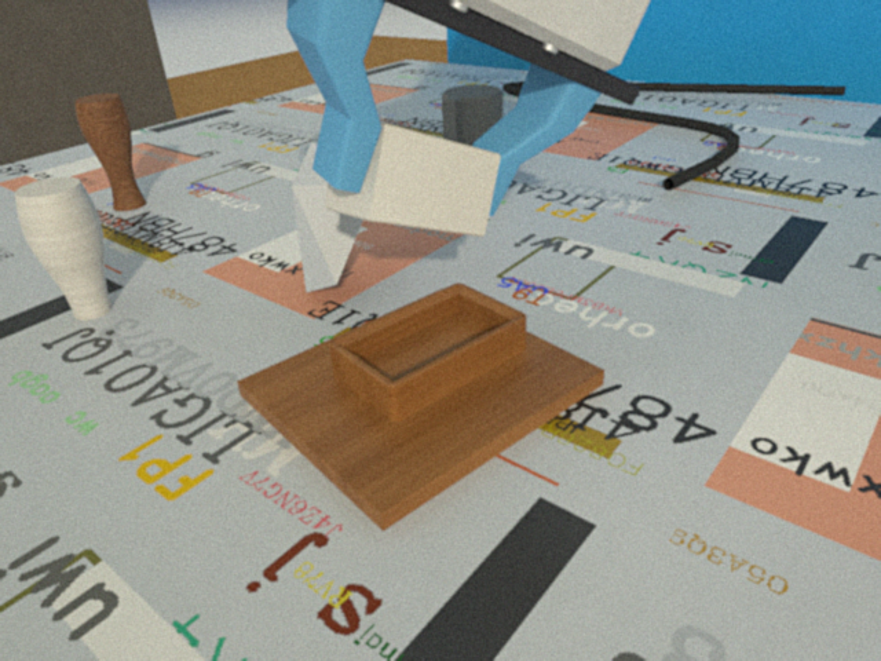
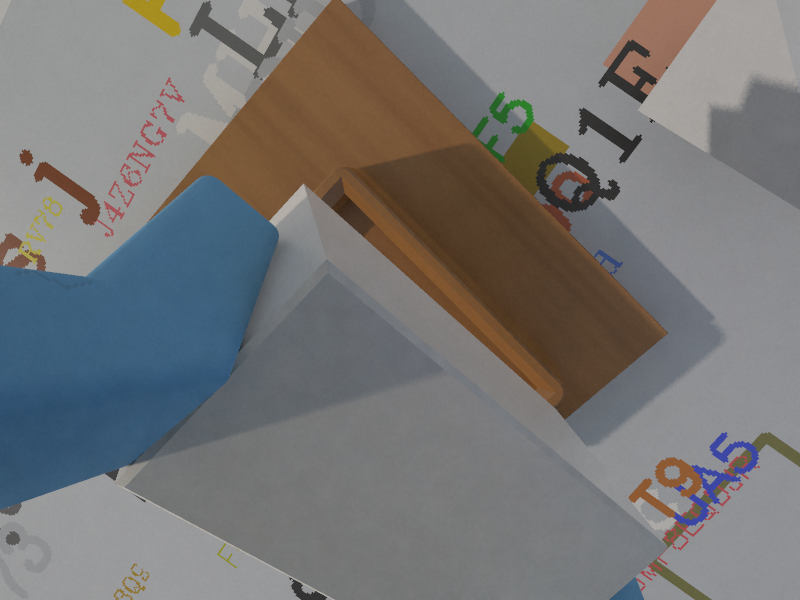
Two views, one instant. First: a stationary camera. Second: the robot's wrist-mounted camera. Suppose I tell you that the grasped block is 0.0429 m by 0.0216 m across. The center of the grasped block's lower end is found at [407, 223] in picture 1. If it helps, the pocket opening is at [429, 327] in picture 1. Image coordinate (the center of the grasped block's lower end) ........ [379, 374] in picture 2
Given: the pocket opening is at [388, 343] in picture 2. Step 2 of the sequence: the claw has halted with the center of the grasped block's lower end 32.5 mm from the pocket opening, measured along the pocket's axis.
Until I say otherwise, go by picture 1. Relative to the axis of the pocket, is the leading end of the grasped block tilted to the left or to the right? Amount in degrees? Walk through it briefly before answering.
Leading end at [407, 223]
20 mm back along its center line: [419, 153]
If it were straight, that would be at [401, 155]
The difference has a component of 18.3 px to the right
At about 3.59 px/mm, that's 18.3 / 3.59 = 5.1 mm
Its rear end leans asin(5.1 / 20) = 15° that way, so its leading end points to the left
So: left, 15°
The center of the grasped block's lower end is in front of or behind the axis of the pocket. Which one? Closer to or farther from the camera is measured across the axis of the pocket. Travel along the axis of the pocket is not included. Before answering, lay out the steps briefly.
Picture 1: leading end at [407, 223], pocket at [429, 327]
Picture 2: leading end at [379, 374], pocket at [388, 343]
Let g be the gap along the axis, d the offset away from picture 1's camera, and s the offset to the right in picture 1
s ≈ -4.3 mm
In picture 1 it looks 30.6 mm out along the axis: 0.85 g + 0.52 d + 0.01 s = 30.6
In picture 2 it looks 3.5 mm out along the axis: 0.31 g - 0.63 d + 0.71 s = 3.5
Solving: g = 32.6 mm, d = 5.6 mm
So: behind
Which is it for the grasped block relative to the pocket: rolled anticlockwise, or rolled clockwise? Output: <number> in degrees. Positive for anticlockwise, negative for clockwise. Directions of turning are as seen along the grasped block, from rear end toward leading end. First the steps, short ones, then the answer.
Across its leading end, its midline runs from [347, 214] to [458, 230]
Matched to the pocket, that would run from [347, 214] to [458, 230]
So it's rolled about 0°
So: 0
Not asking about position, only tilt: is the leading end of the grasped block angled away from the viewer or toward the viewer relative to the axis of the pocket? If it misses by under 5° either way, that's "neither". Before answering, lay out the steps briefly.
If it were straight, the grasped block would be seen about 68° from end-on
It's seen about 87° from end-on
Its rear end leans 87 - 68 = 19° away from the viewer, so its leading end points toward the viewer
So: toward
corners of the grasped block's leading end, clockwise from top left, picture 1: [326, 209], [437, 225], [481, 236], [369, 220]
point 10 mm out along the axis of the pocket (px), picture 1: [427, 299]
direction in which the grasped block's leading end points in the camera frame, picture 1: [-0.19, 0.96, 0.19]
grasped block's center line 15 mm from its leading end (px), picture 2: [407, 451]
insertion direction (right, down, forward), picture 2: [0.16, -0.18, 0.97]
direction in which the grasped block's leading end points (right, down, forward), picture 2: [-0.21, -0.38, 0.90]
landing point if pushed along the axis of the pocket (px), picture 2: [415, 316]
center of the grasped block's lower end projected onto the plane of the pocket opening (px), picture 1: [415, 320]
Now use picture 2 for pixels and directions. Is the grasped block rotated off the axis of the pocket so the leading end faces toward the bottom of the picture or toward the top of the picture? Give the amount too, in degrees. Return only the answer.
up, 12°
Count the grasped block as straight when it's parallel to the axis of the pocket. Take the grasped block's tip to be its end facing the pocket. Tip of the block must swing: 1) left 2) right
2
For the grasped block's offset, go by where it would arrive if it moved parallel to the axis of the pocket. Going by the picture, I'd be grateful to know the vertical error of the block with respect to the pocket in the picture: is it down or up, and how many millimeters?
Up, 5.0 mm
